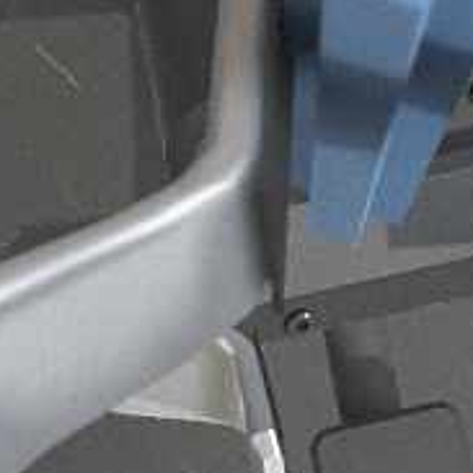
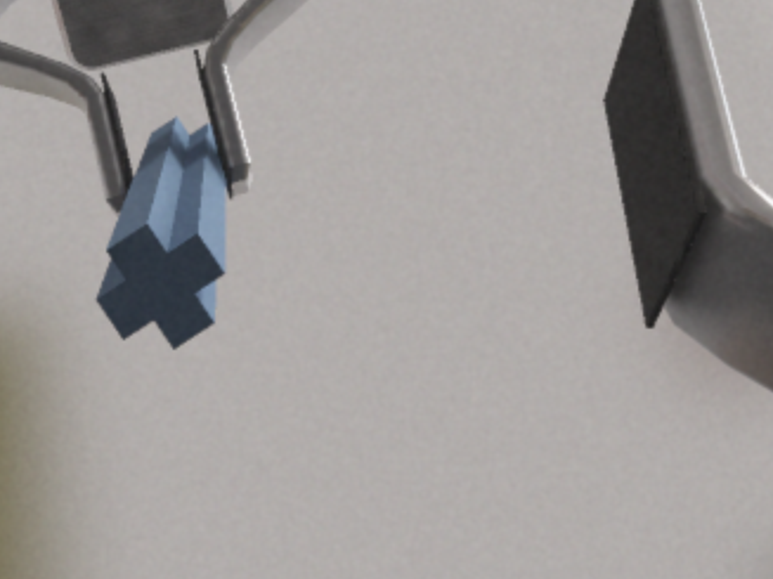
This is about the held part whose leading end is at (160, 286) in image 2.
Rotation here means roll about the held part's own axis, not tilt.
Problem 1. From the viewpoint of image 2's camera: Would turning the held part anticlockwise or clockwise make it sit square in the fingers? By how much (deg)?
clockwise, 20°

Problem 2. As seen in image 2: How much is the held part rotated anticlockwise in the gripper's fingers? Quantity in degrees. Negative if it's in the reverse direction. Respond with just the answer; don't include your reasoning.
20
